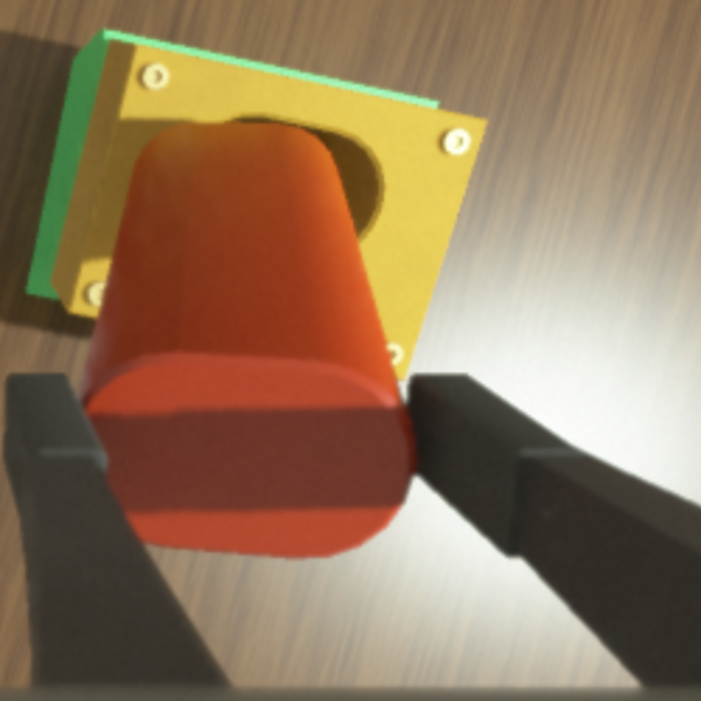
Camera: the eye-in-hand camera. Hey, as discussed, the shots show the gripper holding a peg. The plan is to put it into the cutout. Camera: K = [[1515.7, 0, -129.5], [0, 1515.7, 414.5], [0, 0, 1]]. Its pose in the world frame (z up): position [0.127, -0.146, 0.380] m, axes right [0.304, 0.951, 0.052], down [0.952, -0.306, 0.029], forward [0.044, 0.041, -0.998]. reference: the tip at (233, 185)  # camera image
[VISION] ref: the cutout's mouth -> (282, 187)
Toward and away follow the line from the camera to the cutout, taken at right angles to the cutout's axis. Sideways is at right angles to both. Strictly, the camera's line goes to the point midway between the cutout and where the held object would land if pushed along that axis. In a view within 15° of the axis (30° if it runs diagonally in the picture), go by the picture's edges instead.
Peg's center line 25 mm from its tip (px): (233, 217)
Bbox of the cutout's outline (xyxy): [186, 116, 379, 256]
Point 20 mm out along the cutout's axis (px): (309, 201)
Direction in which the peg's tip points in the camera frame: [0.21, -0.37, 0.90]
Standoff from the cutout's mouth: 13.0 mm
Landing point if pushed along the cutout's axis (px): (218, 177)
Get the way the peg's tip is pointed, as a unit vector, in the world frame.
[-0.25, 0.35, -0.90]
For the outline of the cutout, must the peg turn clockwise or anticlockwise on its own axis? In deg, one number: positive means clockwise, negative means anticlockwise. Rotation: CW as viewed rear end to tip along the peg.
12
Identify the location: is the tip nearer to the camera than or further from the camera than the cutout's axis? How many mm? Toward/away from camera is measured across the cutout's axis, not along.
Nearer, 13.1 mm
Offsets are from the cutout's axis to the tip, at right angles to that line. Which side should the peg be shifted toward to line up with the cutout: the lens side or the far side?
the far side
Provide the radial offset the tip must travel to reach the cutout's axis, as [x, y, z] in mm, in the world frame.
[6.2, 12.3, 0.2]
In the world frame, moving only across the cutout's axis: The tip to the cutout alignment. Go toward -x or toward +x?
+x
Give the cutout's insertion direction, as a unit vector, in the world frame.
[-0.22, 0.12, -0.97]
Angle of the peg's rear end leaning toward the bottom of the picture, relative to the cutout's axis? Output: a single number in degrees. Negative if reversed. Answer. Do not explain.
11
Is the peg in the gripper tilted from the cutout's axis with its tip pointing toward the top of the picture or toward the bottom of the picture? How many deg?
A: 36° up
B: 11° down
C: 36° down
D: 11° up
D
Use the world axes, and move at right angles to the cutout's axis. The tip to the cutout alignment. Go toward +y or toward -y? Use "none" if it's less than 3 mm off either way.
+y
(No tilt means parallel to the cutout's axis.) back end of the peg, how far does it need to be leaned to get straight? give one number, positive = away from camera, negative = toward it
+8°
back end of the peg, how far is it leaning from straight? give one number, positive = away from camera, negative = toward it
-8°
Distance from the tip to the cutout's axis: 13.7 mm
